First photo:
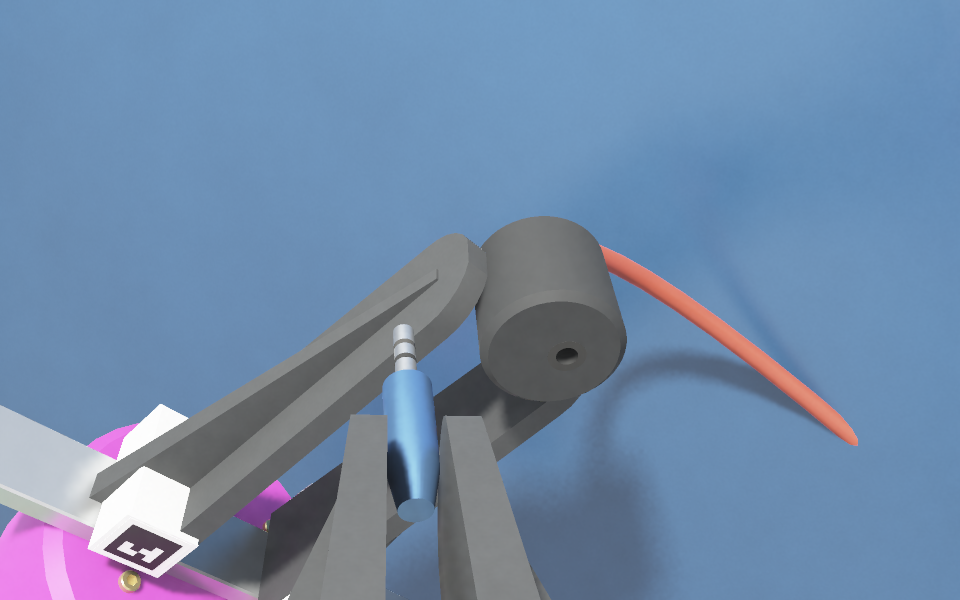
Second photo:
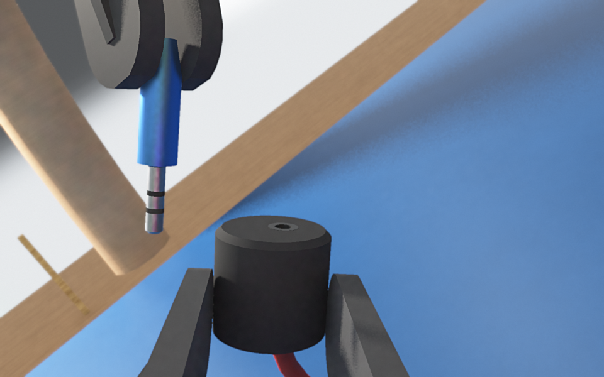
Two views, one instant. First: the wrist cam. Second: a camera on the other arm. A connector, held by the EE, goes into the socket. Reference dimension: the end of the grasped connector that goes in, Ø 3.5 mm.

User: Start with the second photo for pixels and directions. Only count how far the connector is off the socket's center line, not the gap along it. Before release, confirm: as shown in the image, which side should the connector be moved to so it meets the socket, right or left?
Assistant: Right
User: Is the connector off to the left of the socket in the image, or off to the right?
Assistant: It's off to the left.
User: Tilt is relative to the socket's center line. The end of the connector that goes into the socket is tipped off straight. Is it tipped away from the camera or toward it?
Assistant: toward
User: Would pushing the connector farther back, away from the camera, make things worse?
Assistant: No
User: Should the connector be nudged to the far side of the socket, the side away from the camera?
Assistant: Yes
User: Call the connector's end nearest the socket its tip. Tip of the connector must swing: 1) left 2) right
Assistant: 2
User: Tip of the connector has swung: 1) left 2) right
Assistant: 1
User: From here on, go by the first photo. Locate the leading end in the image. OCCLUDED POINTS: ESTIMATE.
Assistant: (403, 330)
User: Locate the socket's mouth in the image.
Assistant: (567, 356)
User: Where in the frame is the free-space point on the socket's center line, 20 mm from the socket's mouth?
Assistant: (584, 439)
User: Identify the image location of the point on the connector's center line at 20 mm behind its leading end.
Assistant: (409, 415)
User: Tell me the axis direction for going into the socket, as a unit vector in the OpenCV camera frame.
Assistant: [-0.07, -0.62, 0.78]
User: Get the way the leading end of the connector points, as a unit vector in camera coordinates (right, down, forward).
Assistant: [-0.11, -0.62, 0.78]
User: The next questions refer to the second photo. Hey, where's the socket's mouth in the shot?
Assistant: (283, 226)
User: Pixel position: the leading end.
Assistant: (154, 232)
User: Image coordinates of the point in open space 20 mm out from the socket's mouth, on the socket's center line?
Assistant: (287, 139)
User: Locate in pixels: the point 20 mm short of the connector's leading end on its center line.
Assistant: (158, 133)
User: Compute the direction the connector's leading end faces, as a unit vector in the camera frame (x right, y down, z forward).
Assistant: [-0.09, 0.98, 0.15]
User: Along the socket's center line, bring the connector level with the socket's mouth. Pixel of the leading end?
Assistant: (153, 239)
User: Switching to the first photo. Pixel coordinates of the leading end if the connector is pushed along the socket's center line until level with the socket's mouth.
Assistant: (403, 324)
